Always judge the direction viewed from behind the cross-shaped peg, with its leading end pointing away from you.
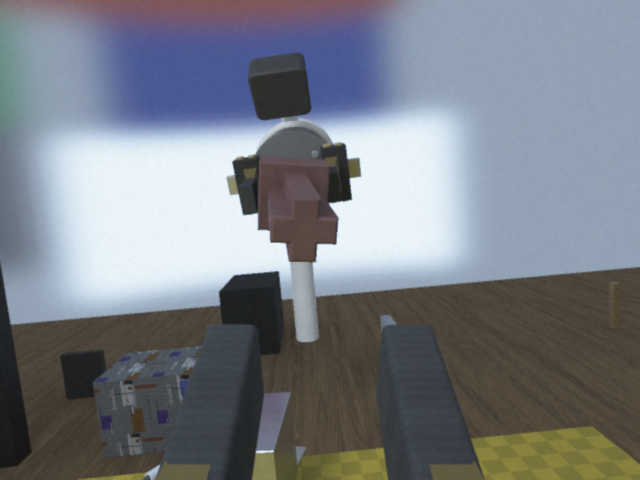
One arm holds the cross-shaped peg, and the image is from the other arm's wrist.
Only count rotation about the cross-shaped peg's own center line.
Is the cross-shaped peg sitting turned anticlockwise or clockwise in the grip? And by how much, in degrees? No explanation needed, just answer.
anticlockwise, 12 degrees
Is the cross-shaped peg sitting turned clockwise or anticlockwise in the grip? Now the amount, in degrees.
anticlockwise, 12 degrees
